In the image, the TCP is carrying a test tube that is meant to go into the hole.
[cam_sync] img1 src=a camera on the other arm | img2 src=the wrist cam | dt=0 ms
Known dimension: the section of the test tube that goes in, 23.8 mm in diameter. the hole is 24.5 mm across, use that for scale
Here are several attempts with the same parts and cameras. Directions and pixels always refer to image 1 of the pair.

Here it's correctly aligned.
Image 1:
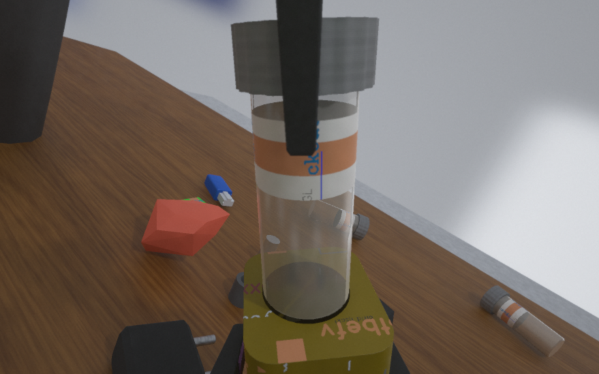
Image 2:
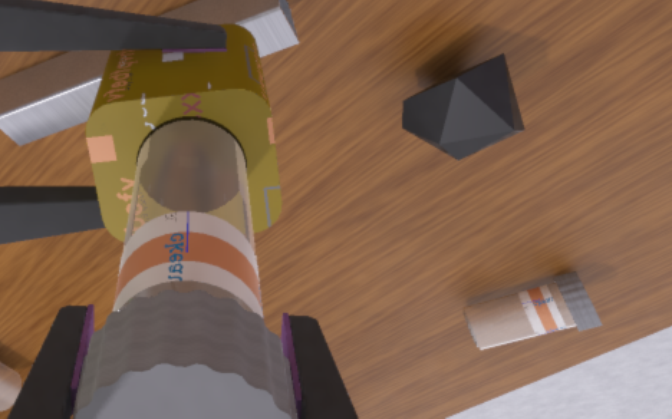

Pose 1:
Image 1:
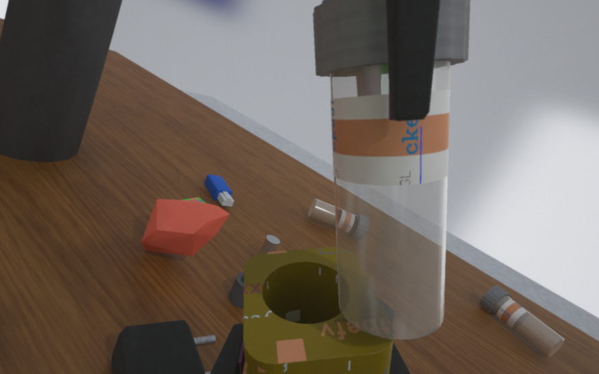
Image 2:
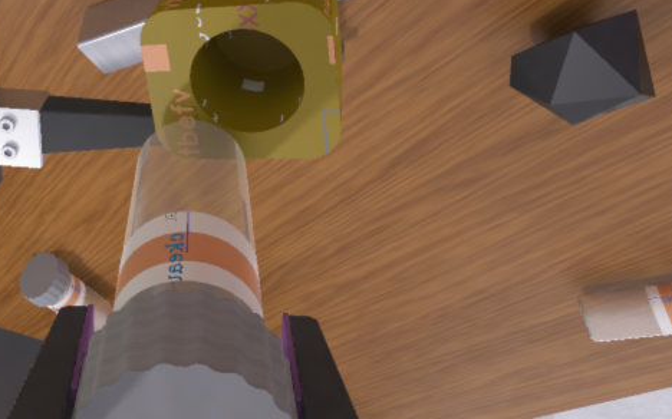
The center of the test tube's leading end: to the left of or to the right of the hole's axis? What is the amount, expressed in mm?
Right, 21.4 mm

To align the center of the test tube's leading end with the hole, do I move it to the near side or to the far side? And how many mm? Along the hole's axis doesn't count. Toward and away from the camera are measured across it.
Far side, 7.9 mm

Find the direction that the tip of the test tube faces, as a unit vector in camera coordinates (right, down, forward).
[0.07, 0.98, 0.19]

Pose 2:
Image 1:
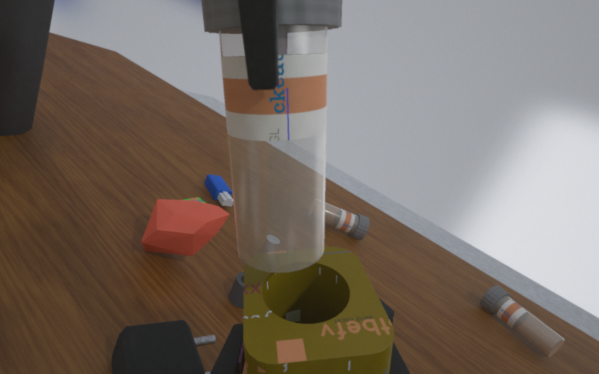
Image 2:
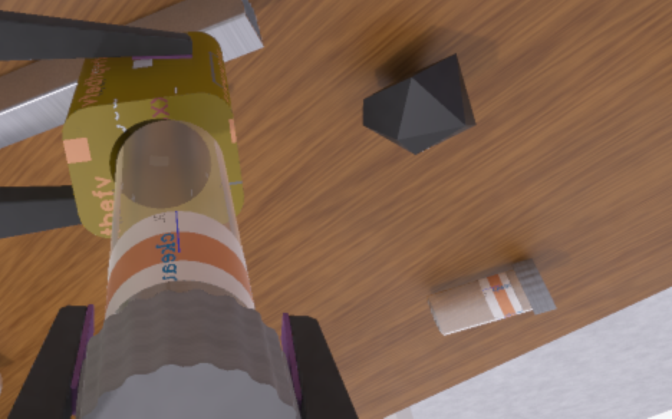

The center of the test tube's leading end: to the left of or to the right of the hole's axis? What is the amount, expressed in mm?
Left, 6.6 mm

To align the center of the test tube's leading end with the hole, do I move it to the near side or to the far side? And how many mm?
Near side, 2.7 mm

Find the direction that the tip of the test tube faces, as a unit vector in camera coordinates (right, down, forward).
[0.03, 0.94, 0.33]

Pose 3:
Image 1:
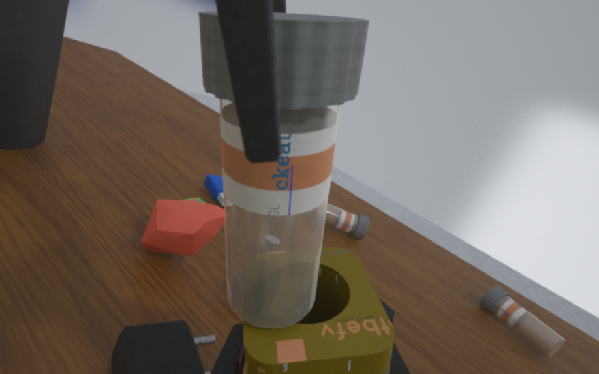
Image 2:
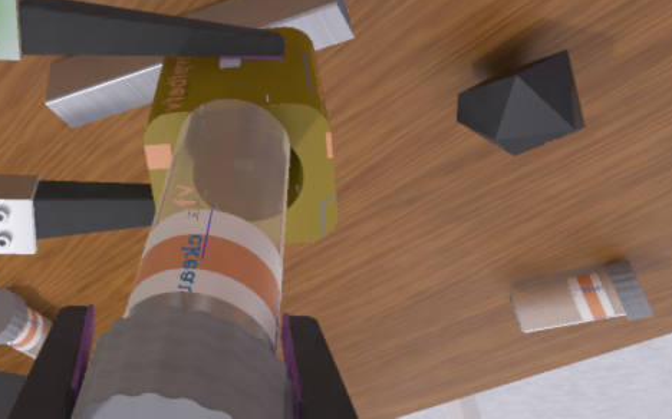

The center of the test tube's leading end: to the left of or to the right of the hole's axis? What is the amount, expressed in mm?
Left, 9.6 mm

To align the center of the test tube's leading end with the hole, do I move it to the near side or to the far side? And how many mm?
Far side, 2.7 mm

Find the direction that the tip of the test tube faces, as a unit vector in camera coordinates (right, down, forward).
[-0.04, 0.89, 0.46]
